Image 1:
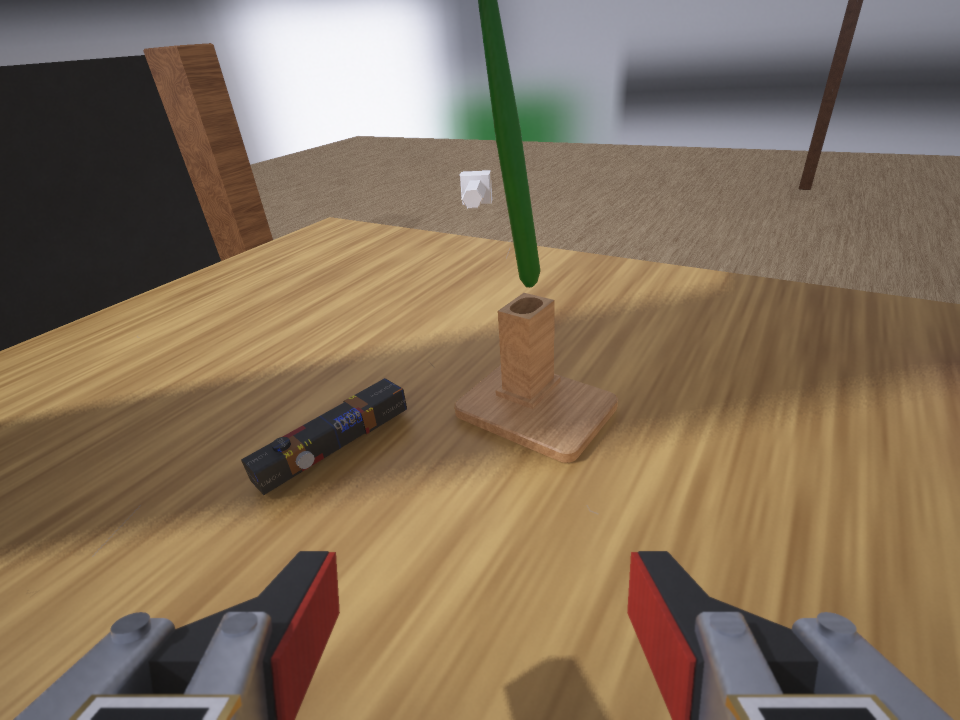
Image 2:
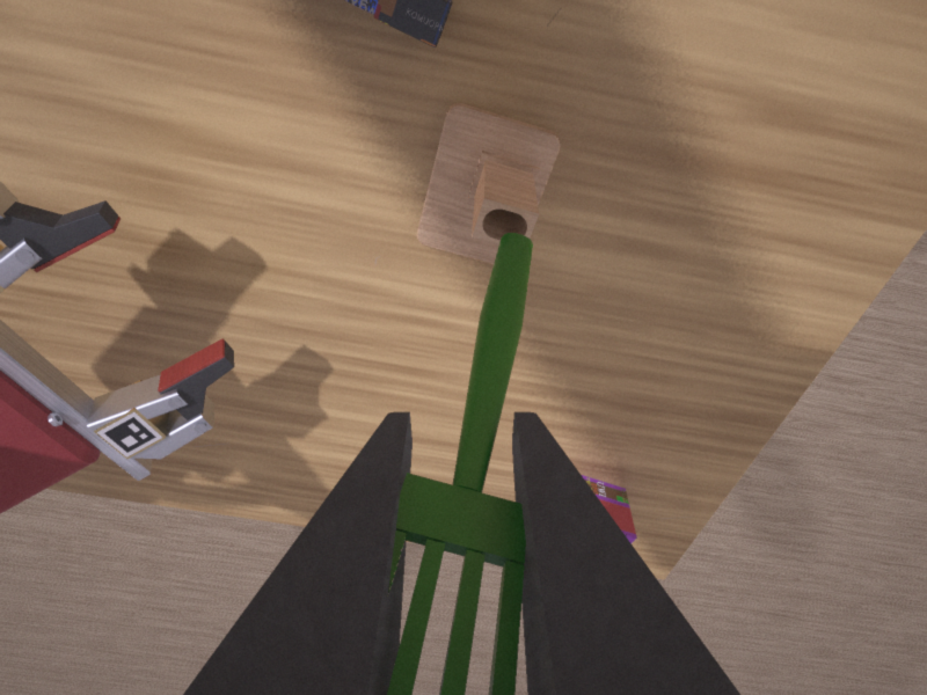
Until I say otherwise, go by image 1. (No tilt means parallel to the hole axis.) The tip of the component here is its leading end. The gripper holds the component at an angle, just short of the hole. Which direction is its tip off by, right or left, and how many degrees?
Right, 7 degrees
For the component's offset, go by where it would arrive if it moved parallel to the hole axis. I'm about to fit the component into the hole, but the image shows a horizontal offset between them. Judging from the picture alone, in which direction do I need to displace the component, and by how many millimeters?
Left, 2.1 mm.
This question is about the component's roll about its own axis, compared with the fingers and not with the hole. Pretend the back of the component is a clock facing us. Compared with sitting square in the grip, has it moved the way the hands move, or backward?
It has moved the way the hands move, 12°.
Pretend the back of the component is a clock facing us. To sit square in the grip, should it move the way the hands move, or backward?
It should move backward, 12°.
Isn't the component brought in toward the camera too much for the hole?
No
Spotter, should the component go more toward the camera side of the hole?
Yes
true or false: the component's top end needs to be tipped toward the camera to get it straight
false
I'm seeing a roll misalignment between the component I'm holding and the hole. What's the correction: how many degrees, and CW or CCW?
4° CW
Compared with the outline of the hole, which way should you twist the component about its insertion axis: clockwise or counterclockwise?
Twist it clockwise.
